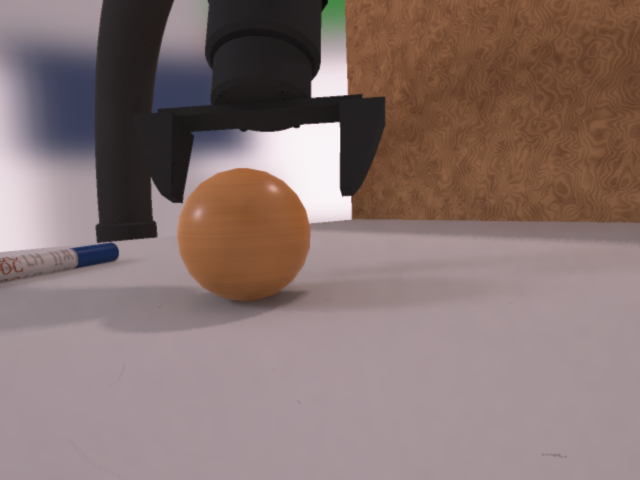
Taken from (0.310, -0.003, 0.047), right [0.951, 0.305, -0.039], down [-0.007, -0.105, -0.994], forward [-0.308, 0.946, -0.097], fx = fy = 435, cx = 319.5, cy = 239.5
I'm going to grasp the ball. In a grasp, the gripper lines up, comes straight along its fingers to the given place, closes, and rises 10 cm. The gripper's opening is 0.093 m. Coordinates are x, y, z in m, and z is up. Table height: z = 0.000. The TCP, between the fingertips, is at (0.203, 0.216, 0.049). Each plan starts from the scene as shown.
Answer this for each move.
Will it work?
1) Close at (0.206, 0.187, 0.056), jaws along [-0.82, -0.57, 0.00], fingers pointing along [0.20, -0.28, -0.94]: No.
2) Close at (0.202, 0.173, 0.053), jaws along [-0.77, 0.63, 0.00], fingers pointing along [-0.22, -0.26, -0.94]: No.
